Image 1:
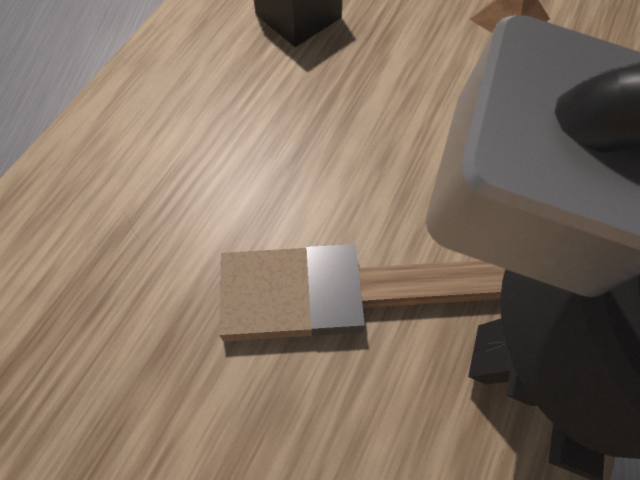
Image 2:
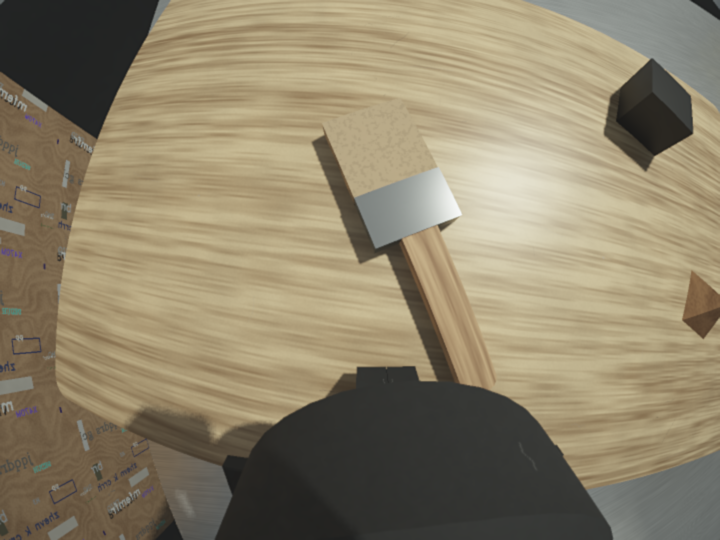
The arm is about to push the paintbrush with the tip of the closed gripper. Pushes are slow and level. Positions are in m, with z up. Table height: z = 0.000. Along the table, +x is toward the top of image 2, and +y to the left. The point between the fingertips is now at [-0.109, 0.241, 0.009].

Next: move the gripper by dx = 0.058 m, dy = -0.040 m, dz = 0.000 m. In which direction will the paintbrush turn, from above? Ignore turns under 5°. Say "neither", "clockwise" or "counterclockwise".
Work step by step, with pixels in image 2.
The push goes from [385, 373] to [469, 249].
In image 2, it goes mostly up.
The center of mass is at [411, 220].
The push's line passes right of the center of mass.
Pushing up, right of the center of mass, turns it counterclockwise.
Answer: counterclockwise
